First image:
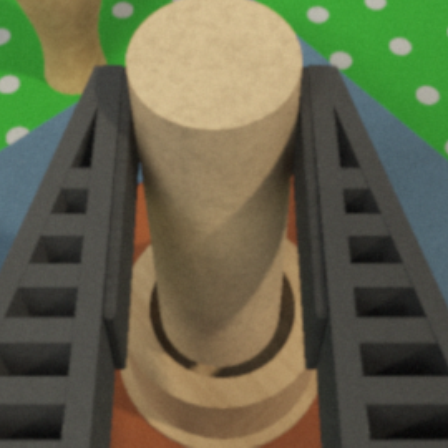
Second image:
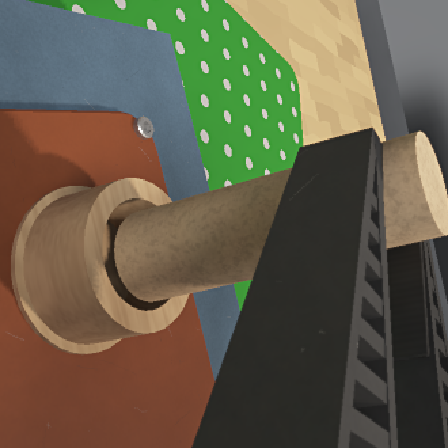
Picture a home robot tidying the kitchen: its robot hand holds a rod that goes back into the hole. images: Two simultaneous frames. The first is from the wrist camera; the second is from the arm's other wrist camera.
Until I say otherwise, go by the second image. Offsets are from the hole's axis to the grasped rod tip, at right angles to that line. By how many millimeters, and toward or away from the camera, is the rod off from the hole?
1.1 mm toward the camera.
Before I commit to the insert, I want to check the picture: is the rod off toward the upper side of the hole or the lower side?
It's off toward the lower side in the picture.
